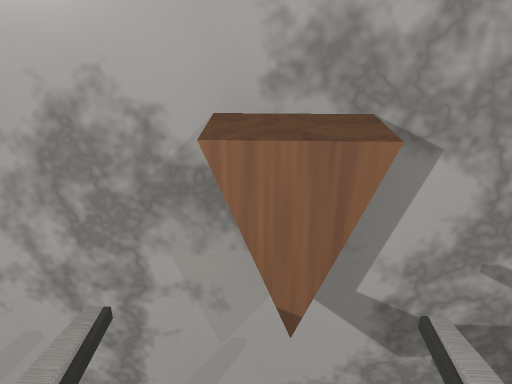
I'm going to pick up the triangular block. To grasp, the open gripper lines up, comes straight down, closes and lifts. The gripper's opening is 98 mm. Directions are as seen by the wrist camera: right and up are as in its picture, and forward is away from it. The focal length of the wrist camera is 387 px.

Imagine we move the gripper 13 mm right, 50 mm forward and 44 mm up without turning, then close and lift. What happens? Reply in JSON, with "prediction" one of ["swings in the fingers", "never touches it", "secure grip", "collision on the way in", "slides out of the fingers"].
{"prediction": "secure grip"}

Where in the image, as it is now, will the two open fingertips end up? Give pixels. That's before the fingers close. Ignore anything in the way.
(181, 181) and (399, 185)

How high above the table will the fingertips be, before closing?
16 mm

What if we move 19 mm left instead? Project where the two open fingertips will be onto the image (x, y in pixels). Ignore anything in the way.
(53, 311) and (358, 321)

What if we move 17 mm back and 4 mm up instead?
(89, 316) and (445, 327)

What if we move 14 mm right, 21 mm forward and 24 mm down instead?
(169, 358) and (430, 367)
